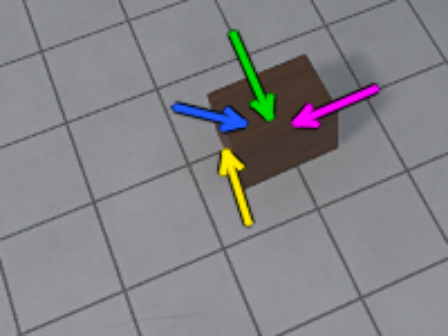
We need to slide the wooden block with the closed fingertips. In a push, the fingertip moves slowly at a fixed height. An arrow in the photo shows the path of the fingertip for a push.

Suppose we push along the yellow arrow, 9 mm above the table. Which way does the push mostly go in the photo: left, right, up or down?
up

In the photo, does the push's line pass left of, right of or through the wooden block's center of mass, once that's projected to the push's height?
Left of it

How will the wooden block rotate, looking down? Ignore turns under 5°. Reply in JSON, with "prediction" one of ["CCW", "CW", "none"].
{"prediction": "CW"}
